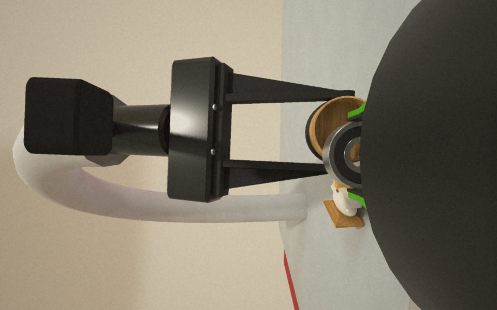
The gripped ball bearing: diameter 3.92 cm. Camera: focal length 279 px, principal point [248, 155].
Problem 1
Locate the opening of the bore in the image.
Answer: [347, 129]
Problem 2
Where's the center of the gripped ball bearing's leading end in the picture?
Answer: [353, 154]
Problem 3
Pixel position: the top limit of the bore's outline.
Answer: [342, 98]
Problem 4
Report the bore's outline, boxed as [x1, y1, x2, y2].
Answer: [315, 97, 379, 161]
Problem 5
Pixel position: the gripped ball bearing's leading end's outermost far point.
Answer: [385, 150]
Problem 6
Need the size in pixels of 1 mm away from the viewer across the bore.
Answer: 1.6
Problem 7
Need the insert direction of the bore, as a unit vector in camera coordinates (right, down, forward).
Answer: [0.06, 0.00, 1.00]
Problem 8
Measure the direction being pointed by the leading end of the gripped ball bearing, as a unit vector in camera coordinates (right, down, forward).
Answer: [0.00, 0.00, 1.00]
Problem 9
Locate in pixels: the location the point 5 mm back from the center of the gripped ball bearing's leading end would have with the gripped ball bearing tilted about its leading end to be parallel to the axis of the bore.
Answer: [356, 154]
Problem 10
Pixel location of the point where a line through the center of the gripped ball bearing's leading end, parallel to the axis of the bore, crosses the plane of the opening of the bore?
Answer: [353, 155]
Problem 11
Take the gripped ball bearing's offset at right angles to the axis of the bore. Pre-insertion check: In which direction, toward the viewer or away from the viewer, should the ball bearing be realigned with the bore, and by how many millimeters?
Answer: Toward the viewer, 1.3 mm
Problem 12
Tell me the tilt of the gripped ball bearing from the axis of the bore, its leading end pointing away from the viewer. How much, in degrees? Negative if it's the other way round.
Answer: -3.4
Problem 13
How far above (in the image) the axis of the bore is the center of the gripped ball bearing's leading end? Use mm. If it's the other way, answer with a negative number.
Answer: -16.2
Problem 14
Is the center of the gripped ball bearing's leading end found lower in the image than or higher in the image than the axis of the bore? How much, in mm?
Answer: Lower, 16.2 mm
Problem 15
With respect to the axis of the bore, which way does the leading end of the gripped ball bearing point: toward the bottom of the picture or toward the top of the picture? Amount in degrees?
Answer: Up, 0.6 degrees
